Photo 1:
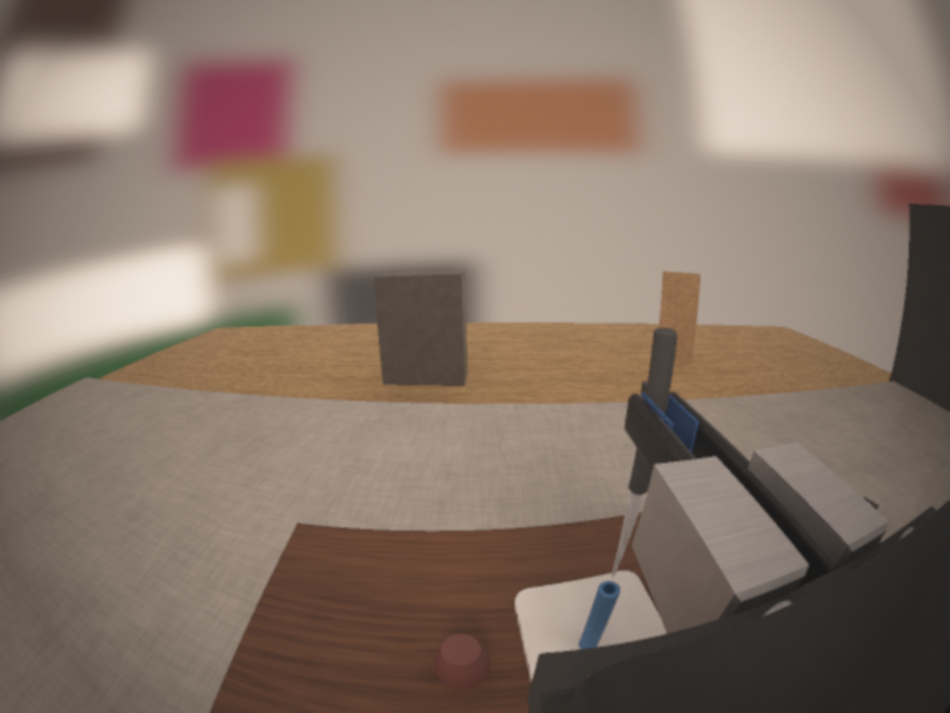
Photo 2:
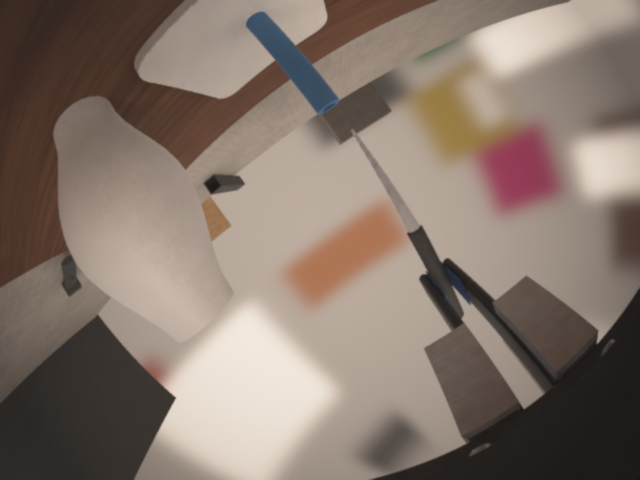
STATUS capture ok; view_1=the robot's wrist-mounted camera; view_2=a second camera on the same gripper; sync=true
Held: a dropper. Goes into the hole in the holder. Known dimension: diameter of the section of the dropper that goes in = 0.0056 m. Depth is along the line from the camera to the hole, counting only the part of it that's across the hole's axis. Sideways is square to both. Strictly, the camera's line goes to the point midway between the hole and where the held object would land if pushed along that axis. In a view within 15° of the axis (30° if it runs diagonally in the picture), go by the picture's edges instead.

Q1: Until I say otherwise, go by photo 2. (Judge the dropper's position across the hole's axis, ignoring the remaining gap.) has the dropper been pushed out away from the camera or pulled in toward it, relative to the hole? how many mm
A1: pulled in toward the camera, 1.8 mm
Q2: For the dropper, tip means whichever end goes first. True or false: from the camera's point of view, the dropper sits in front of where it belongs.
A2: True
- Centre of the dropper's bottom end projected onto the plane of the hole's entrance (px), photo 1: [606, 592]
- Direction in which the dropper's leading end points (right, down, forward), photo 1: [0.02, 0.96, 0.27]
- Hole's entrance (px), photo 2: [329, 107]
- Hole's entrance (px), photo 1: [609, 588]
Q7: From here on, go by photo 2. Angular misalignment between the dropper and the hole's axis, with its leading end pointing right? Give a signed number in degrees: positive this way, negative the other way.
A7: 0
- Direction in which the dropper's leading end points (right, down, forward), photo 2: [-0.57, -0.79, -0.21]
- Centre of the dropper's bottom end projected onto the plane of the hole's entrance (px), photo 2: [332, 103]
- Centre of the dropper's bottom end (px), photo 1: [612, 576]
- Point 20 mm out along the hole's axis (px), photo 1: [619, 560]
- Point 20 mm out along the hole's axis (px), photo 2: [358, 149]
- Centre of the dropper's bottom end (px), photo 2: [351, 129]
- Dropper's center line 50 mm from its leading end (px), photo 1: [639, 482]
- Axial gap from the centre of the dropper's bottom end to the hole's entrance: 12.1 mm
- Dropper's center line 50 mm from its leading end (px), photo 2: [417, 235]
